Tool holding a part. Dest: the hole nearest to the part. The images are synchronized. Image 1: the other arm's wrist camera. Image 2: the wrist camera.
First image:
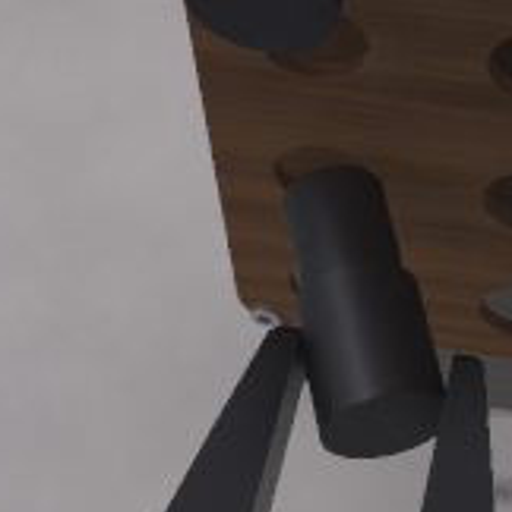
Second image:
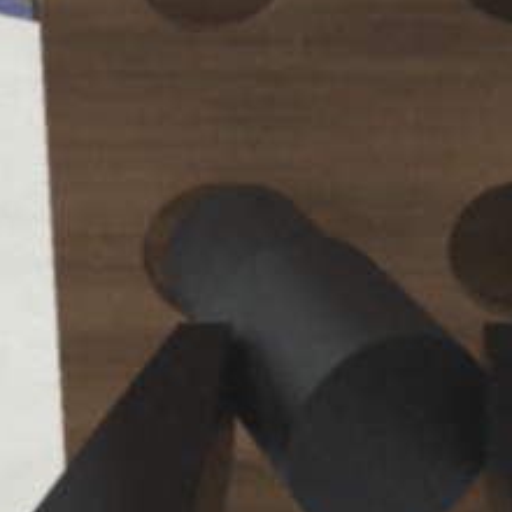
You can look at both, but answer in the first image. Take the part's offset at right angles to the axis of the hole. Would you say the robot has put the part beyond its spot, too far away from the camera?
No

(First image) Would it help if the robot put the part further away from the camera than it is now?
Yes

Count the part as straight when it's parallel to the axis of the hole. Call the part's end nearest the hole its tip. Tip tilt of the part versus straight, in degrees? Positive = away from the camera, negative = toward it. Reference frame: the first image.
+4.3°

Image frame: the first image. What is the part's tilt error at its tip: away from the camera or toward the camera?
The tip is off by 4.3° away from the camera.

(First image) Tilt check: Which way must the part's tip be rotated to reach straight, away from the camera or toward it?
The tip must be rotated 4.3° toward the camera.

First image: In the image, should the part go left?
Yes

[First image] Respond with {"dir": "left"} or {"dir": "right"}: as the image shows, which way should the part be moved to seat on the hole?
{"dir": "left"}

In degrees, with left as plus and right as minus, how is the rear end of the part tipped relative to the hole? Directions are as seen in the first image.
-21.4°
